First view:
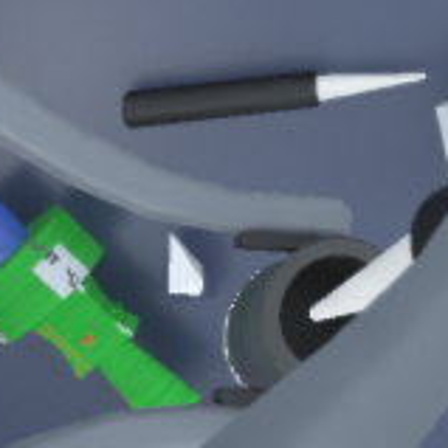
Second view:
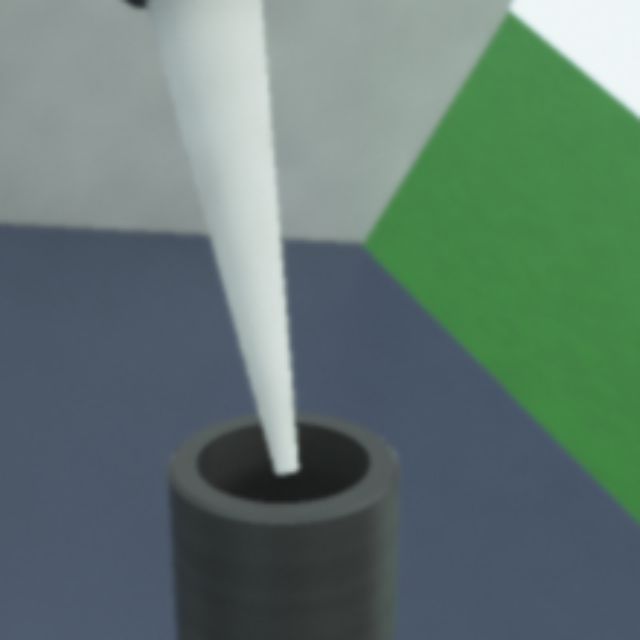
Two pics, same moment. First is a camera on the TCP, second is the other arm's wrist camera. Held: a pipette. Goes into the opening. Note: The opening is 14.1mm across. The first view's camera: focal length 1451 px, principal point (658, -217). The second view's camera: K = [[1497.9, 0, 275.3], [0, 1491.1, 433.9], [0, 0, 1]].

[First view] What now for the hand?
Tilt the pipette's rear end 19 degrees left and 9 degrees toward the bottom of the picture, pivoting on its tip. Shift the pipette 2.5 mm right. Then guide it straight in.
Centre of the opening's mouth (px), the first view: (335, 312)
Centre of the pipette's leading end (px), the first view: (315, 313)
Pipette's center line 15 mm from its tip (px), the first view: (368, 288)
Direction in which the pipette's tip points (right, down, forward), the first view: [-0.58, 0.45, 0.68]
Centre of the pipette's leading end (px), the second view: (286, 470)
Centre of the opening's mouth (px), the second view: (283, 461)
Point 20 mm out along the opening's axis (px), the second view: (280, 225)
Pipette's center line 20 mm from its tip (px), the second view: (242, 219)
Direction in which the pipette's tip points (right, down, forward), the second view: [0.17, 0.98, 0.14]
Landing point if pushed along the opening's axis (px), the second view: (287, 475)
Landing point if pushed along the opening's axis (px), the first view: (315, 313)
